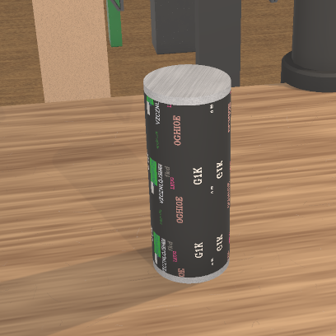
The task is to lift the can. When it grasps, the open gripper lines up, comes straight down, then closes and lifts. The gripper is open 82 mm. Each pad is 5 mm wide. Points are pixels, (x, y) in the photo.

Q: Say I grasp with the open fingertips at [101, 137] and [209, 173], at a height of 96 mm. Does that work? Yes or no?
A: No
